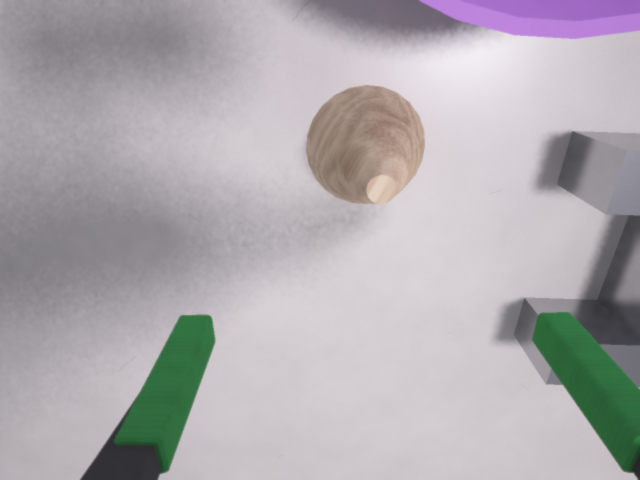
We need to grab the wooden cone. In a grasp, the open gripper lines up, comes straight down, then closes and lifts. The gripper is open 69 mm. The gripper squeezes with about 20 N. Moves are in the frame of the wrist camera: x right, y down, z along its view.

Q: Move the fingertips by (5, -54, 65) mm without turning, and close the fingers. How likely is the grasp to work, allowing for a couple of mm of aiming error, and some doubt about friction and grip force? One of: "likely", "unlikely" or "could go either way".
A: likely

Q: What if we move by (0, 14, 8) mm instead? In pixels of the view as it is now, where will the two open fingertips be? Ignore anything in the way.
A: (222, 380) and (516, 379)

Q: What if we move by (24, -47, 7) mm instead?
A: (325, 120) and (622, 116)
